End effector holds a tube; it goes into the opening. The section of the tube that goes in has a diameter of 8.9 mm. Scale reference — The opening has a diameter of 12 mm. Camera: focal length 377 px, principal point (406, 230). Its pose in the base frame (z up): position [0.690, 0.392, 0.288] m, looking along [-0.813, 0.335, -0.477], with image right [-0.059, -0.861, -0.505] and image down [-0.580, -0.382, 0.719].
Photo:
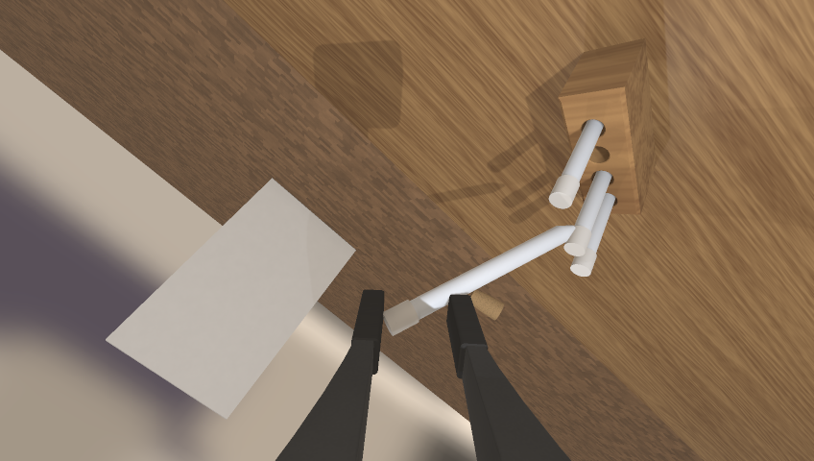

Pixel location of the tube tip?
(573, 227)
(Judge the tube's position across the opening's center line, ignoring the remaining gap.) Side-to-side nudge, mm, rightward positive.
-3 mm
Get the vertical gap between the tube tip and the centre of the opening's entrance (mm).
58
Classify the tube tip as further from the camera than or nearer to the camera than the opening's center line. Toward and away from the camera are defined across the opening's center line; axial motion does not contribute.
nearer
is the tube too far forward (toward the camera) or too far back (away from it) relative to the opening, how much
too far forward, 2 mm
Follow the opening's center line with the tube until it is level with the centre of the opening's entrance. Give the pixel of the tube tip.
(604, 153)
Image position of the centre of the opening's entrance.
(597, 155)
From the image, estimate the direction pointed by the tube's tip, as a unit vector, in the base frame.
[-0.03, -0.52, -0.85]
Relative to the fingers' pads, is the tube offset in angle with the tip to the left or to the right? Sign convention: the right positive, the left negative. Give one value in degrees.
59
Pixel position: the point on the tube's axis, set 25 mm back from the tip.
(533, 248)
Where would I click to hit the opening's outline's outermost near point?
(600, 147)
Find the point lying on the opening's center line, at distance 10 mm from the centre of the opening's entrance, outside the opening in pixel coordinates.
(592, 166)
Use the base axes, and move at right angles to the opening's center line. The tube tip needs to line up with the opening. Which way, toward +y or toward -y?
+y
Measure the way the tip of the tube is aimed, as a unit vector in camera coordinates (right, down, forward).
[0.88, -0.40, 0.25]
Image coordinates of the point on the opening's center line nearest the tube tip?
(566, 228)
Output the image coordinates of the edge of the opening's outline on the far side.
(594, 163)
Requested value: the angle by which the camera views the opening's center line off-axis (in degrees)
40
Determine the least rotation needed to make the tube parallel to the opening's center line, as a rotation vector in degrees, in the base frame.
[31, -2, 0]
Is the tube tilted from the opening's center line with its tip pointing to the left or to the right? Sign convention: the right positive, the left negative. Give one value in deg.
31
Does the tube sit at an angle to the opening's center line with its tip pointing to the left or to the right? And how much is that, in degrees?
31 degrees right
